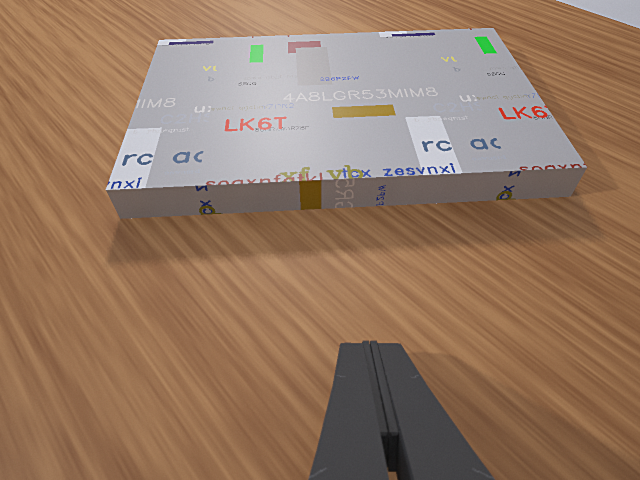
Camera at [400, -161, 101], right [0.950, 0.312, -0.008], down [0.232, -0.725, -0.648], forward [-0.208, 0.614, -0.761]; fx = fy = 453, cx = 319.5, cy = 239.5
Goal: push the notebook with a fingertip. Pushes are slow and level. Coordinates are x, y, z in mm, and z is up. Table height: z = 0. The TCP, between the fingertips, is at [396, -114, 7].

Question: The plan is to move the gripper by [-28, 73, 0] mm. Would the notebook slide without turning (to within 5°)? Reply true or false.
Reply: true
